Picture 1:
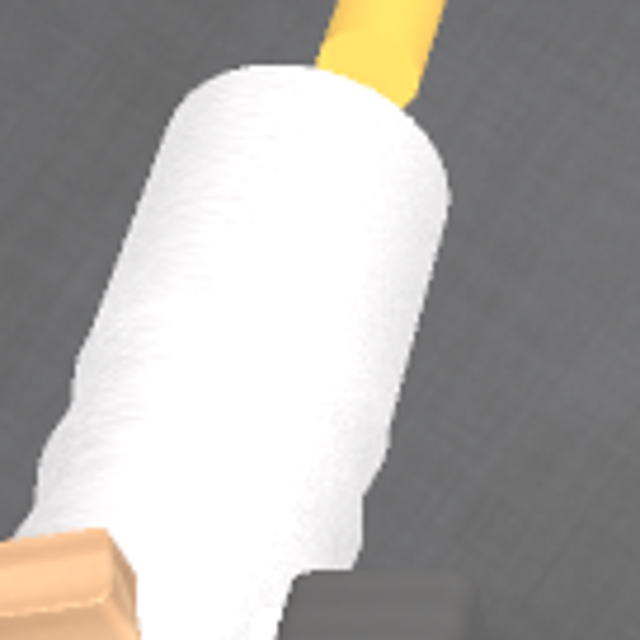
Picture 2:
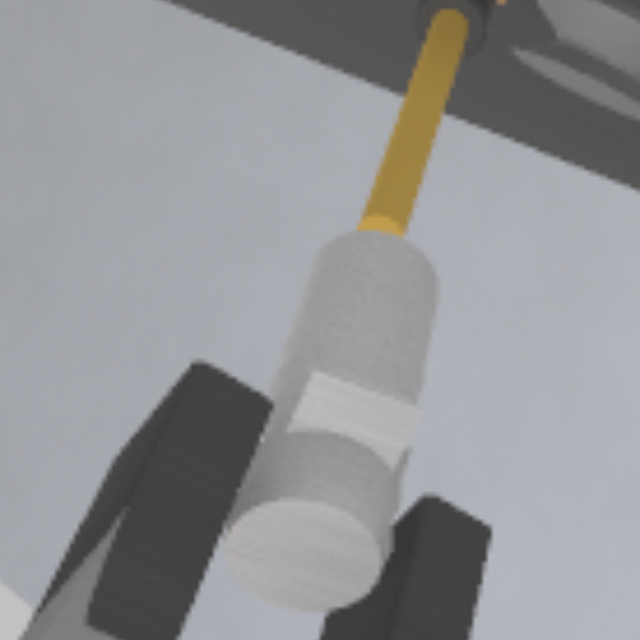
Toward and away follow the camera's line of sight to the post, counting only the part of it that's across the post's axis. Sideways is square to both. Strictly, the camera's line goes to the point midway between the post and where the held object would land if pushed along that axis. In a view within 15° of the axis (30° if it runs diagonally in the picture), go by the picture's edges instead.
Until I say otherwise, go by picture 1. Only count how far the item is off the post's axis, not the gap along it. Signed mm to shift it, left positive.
-1.3 mm
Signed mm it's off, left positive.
1.3 mm
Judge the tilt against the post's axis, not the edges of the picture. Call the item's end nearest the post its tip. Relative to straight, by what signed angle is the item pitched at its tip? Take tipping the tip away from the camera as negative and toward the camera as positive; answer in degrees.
+3°
